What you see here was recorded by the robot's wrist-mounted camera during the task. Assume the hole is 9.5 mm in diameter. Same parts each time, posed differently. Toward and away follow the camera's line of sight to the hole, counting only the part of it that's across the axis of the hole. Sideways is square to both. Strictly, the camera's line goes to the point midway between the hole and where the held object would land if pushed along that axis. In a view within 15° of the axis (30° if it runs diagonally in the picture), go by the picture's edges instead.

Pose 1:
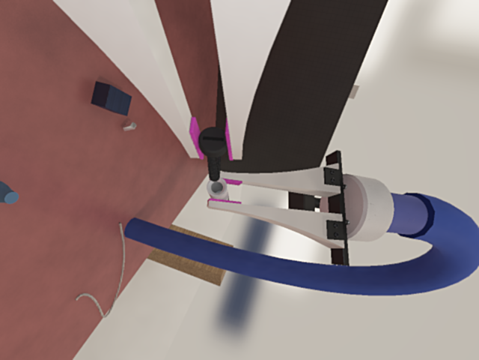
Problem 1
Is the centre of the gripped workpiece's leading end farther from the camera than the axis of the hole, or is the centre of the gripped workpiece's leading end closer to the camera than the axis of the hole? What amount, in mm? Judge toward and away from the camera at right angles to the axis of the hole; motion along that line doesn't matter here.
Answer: Farther, 1.5 mm
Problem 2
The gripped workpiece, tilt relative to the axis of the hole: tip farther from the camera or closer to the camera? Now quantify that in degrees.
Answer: Closer, 2°
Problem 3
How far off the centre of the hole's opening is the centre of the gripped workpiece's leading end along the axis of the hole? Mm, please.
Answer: Unclear at this size: probably 14 to 33 mm. A closer look would settle it.

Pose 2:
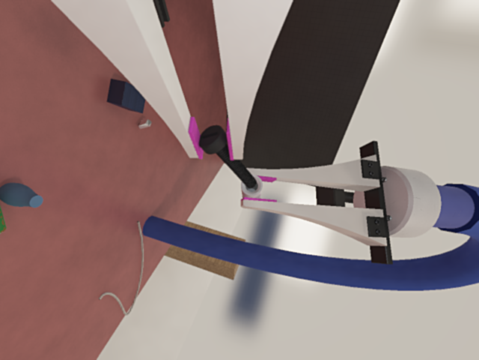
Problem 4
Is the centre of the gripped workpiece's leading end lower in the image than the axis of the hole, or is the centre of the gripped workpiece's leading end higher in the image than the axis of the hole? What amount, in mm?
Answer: Lower, 2.7 mm
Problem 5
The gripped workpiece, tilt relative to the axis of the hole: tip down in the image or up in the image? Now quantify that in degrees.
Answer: Down, 17°
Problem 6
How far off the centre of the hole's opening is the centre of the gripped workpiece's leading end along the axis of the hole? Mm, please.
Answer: Unclear from nearly end-on: probably 8 to 27 mm. A look from the side would settle it.

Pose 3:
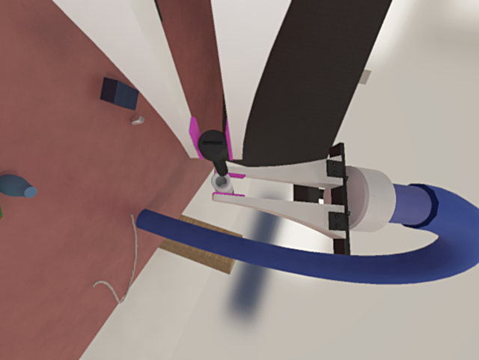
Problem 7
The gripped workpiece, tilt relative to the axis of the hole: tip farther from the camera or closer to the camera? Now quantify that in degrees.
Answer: Farther, 1°
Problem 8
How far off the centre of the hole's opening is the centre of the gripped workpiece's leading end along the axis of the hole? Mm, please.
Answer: Unclear at this size: probably 20 to 40 mm. A closer look would settle it.

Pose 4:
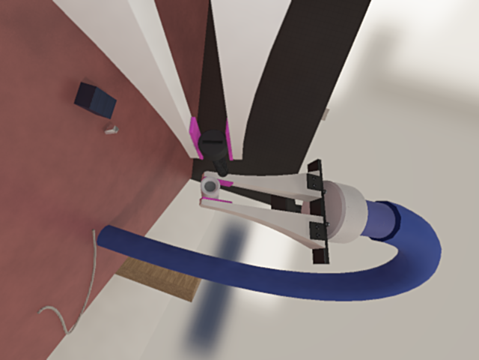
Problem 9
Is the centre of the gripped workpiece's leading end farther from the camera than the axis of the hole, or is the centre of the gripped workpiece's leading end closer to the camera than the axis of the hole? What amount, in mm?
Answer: Farther, 0.6 mm
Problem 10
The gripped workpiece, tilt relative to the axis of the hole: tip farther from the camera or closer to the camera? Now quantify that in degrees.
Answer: Farther, 6°
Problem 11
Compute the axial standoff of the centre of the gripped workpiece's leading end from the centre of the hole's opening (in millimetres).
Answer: 28.6 mm

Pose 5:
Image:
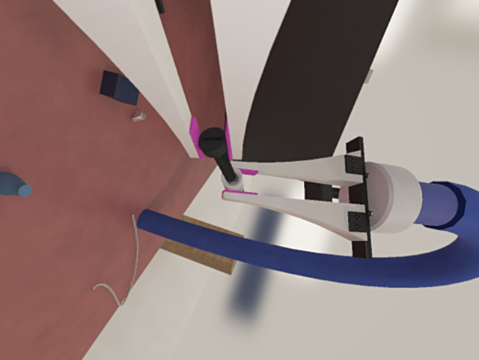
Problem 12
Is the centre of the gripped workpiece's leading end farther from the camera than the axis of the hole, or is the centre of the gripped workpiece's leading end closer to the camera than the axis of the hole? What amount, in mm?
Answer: Closer, 2.1 mm
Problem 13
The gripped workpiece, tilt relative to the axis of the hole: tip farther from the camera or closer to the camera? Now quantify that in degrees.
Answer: Closer, 8°
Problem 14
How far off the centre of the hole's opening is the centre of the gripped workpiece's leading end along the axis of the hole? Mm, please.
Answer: Unclear at this size: probably 3 to 21 mm. A closer look would settle it.

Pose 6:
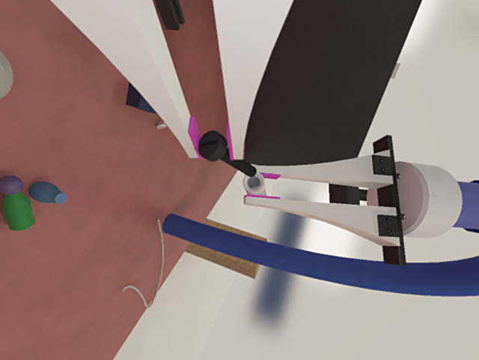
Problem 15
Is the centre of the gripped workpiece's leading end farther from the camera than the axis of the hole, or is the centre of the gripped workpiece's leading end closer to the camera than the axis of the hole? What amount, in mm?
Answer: Farther, 3.8 mm
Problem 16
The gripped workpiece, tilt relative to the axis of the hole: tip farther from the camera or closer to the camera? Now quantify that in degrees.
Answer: Closer, 7°
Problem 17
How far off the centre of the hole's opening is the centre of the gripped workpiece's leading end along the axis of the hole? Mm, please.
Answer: Unclear at this size: probably 6 to 24 mm. A closer look would settle it.

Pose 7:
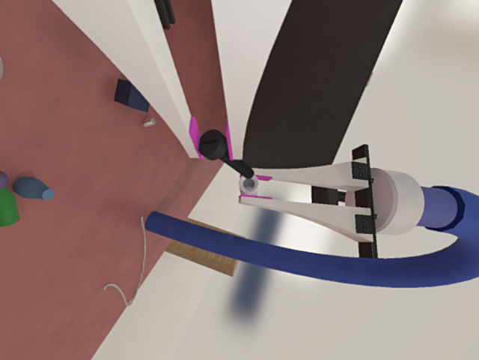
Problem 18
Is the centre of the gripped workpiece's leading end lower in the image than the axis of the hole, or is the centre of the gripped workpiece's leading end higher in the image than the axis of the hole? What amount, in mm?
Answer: Lower, 0.5 mm
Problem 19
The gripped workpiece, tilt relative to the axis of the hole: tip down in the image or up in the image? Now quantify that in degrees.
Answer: Down, 4°
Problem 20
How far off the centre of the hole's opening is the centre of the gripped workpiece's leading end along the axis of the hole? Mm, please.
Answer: Unclear from nearly end-on: probably 21 to 41 mm. A look from the side would settle it.

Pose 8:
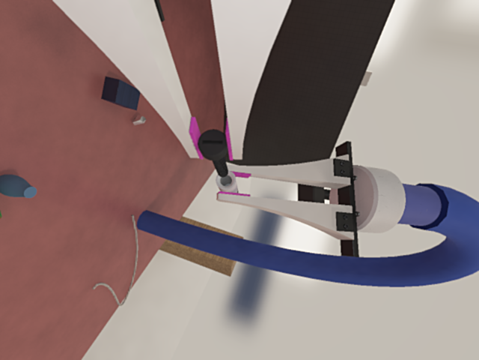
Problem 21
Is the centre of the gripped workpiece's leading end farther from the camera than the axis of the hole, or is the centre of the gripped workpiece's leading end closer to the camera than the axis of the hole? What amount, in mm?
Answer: 0.0 mm
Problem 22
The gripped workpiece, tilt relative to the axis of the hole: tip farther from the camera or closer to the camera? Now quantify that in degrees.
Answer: 0°
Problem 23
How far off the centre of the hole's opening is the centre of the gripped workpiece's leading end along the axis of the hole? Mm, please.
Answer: Unclear at this size: probably 14 to 34 mm. A closer look would settle it.
